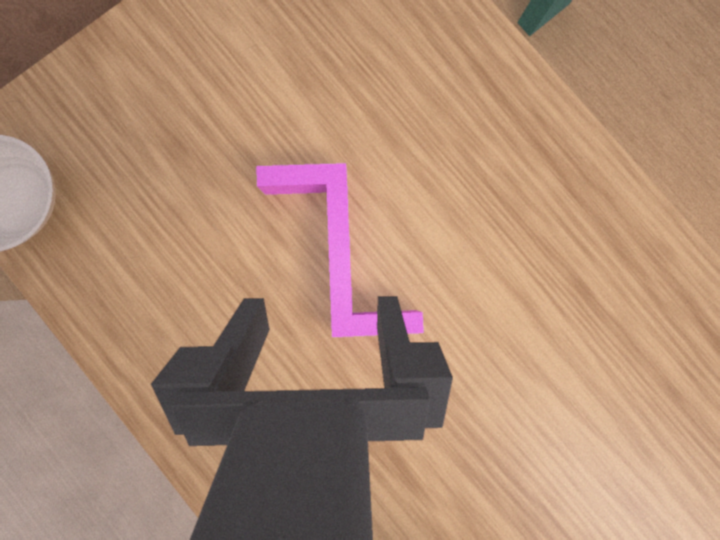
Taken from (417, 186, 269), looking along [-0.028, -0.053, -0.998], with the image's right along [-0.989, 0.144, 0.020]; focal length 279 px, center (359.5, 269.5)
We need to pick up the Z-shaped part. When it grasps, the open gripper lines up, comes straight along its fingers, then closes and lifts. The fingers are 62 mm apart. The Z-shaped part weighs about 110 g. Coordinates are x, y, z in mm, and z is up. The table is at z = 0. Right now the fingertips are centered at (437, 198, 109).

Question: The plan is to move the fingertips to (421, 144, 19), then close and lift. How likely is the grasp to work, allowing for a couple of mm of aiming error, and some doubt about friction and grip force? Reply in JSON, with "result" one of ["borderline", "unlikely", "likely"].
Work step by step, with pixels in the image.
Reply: Open fingertips: (309, 240) and (377, 239)
Their height above the table: 19 mm
Way in: clear.
The fingers overlap it by 12 mm from their tips.
Width at the pads: 17 mm
Once gripped, the pads press on it head-on.
Weight: about 110 g
Center of mass: (339, 250)
The pads can hold that.
Answer: {"result": "likely"}

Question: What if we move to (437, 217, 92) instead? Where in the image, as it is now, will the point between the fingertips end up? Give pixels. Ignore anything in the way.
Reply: (329, 340)

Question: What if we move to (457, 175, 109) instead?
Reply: (284, 277)

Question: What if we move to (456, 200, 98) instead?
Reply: (295, 318)
